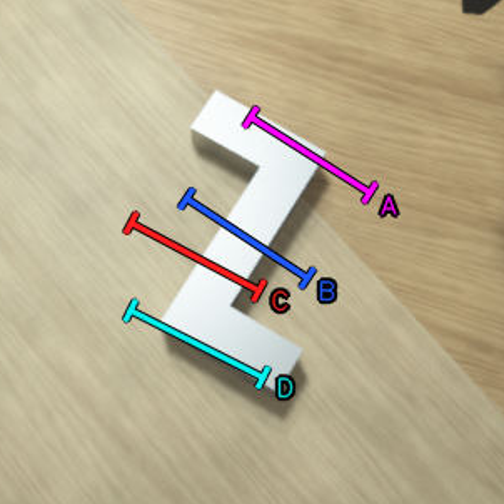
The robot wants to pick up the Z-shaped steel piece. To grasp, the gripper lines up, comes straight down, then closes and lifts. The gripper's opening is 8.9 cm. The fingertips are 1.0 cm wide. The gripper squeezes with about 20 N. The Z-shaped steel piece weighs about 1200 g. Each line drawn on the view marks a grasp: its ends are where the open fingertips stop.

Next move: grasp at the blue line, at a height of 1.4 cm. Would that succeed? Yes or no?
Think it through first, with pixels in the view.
Open fingertips: (186, 198) and (307, 278)
Way in: clear.
The fingers overlap it by 0.8 cm from their tips.
Width at the pads: 2.9 cm
Once gripped, the pads press on it head-on.
Weight: about 1200 g
Center of mass: (244, 241), 0.1 cm horizontally from the middle of where it's gripped
The pads can hold that.
Answer: Yes
